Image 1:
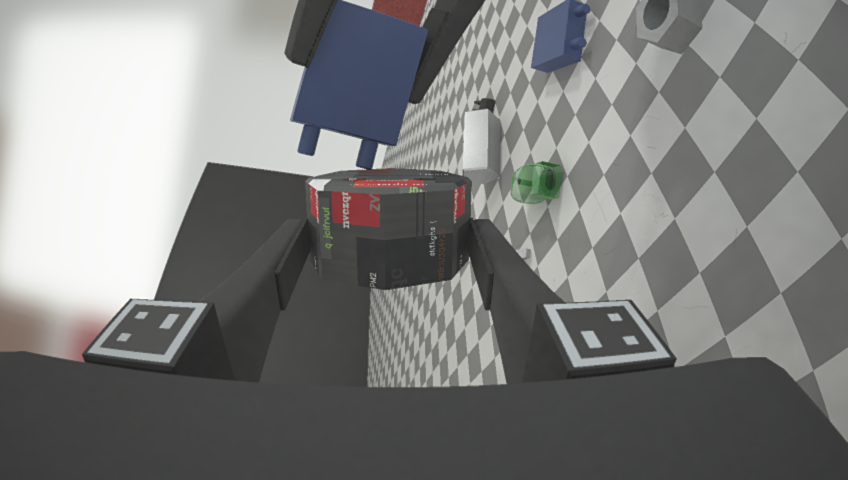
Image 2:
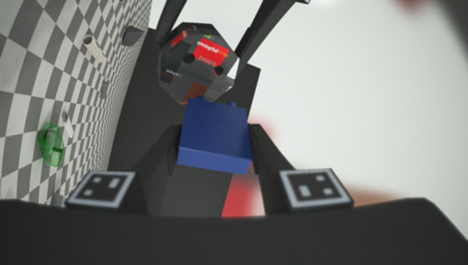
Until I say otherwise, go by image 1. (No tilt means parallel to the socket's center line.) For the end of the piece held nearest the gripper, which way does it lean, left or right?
right
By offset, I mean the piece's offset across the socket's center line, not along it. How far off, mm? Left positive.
17.3 mm
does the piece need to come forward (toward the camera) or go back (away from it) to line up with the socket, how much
forward, 20.5 mm
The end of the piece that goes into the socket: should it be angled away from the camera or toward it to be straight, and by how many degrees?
Away from the camera, 5°
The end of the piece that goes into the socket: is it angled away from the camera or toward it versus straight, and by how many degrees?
Toward the camera, 5°
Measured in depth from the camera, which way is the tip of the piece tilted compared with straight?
Toward the camera
